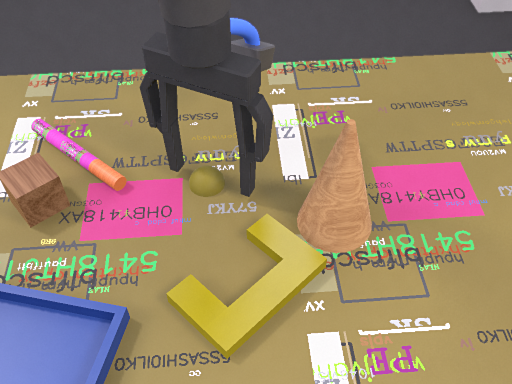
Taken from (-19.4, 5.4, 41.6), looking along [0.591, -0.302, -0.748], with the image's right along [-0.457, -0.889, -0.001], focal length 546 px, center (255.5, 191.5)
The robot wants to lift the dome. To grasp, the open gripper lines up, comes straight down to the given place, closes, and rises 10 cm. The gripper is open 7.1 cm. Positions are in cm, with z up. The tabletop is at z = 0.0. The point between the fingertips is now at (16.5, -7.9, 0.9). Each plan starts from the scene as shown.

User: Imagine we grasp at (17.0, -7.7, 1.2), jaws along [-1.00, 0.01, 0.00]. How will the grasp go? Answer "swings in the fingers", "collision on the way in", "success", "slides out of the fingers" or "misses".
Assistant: slides out of the fingers

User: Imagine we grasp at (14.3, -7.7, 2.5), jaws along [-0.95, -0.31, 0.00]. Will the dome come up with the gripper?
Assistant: No

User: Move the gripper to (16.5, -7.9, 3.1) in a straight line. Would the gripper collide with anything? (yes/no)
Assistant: no
